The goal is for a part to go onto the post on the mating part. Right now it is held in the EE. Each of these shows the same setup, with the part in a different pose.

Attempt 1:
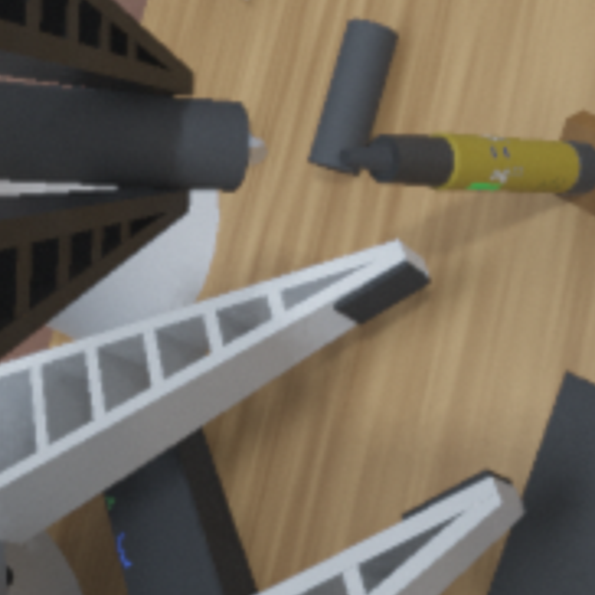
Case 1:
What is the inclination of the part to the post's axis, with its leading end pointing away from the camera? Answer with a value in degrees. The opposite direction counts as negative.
-18
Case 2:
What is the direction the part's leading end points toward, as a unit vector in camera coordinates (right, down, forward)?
[0.90, 0.07, 0.42]

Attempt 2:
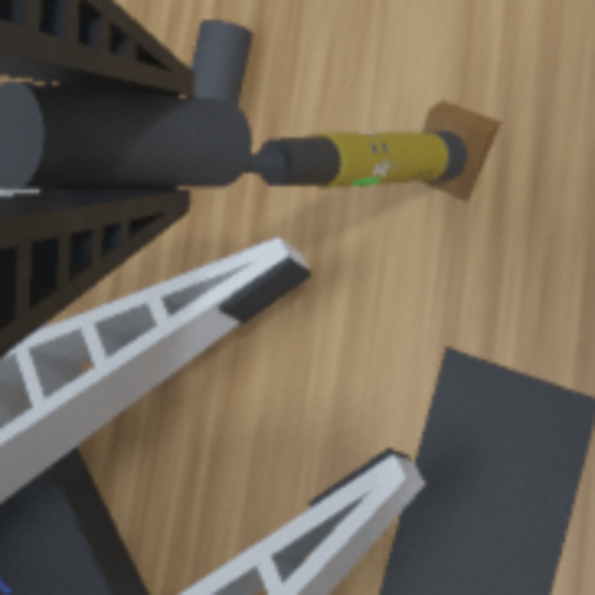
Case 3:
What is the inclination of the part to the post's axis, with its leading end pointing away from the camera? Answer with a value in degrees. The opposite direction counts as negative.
2
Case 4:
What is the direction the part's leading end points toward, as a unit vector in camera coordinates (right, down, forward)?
[0.56, 0.02, 0.83]

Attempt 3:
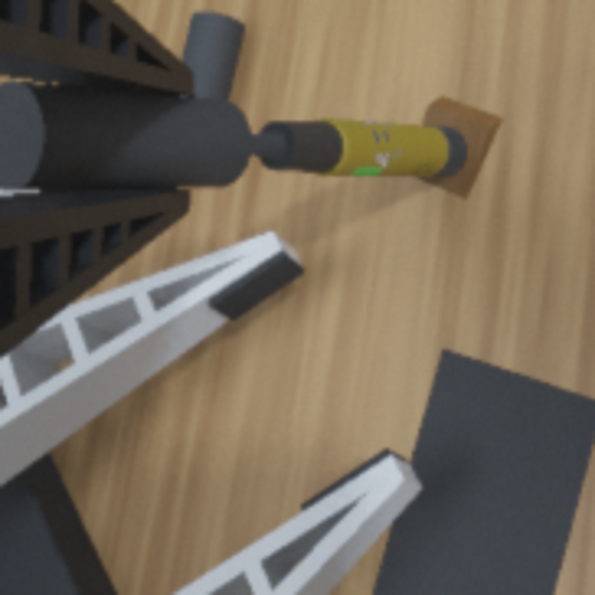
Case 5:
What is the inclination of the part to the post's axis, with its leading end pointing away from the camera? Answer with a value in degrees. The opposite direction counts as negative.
0
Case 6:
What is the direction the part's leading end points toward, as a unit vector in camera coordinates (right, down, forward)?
[0.56, 0.02, 0.83]

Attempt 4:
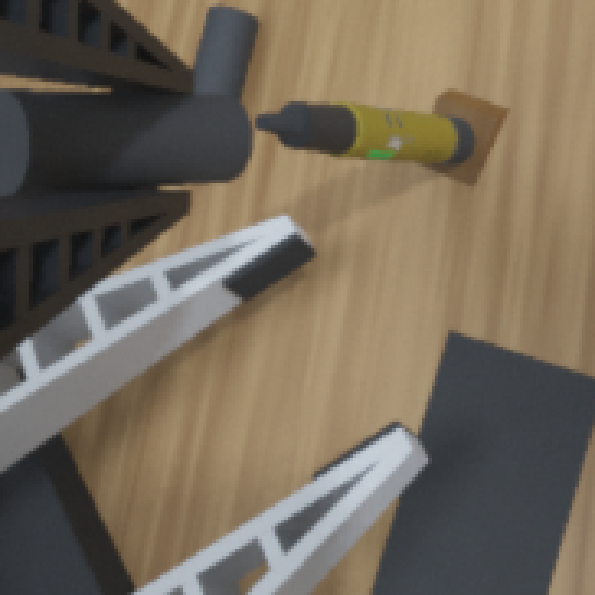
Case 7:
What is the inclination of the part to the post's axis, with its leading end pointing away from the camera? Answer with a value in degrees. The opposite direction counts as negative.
-4
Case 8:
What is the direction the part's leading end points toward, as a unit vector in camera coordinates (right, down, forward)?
[0.62, -0.02, 0.79]

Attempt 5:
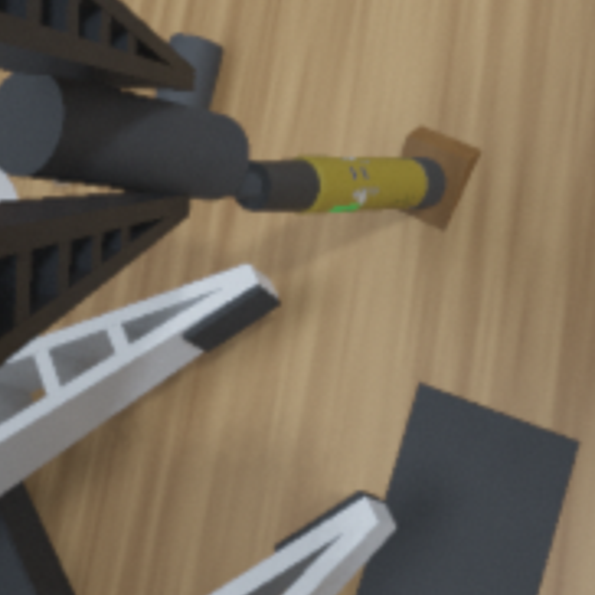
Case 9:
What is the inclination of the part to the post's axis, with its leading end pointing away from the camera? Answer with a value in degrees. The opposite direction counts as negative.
4
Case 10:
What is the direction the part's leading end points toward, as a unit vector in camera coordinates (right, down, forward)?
[0.48, 0.13, 0.87]

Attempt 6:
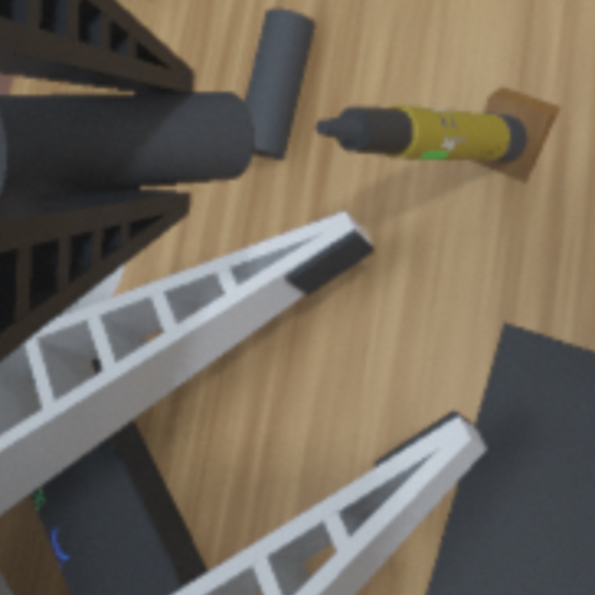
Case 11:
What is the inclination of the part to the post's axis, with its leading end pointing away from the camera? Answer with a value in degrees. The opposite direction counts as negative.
-9
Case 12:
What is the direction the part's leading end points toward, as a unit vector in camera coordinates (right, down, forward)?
[0.72, -0.05, 0.69]
